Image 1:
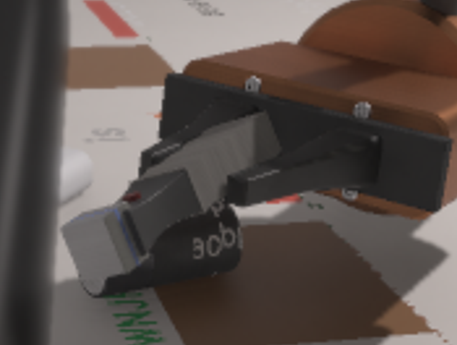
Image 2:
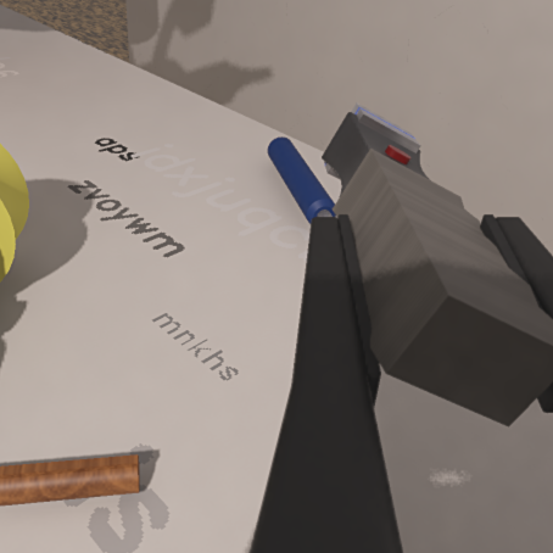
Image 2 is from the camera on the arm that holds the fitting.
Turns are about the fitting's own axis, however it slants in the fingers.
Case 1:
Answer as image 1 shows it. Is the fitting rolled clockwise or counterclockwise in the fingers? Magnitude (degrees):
counterclockwise, 28°
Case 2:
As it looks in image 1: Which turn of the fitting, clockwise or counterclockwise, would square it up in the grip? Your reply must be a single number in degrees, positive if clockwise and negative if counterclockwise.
28
